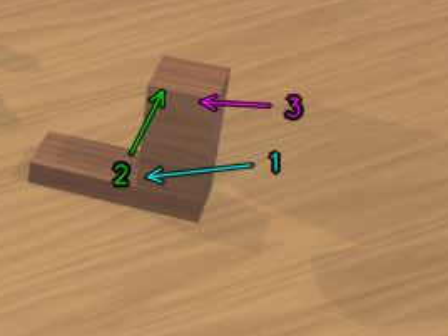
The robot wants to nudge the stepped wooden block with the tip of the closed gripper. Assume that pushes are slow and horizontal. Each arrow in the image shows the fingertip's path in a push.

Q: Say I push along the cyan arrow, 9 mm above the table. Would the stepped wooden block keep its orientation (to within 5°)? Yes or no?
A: No
